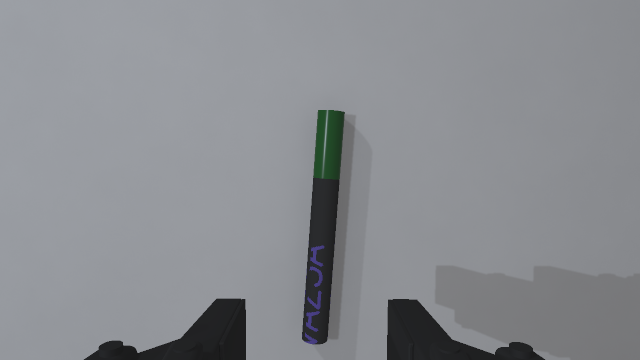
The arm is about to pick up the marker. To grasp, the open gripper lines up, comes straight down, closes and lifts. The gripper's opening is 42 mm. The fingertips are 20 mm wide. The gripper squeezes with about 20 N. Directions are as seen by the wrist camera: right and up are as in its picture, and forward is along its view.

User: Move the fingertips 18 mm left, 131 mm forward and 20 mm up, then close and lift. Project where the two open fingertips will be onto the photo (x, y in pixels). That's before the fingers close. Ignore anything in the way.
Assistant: (254, 220) and (322, 221)

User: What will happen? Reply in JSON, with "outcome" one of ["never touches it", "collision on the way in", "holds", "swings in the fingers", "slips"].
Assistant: {"outcome": "collision on the way in"}
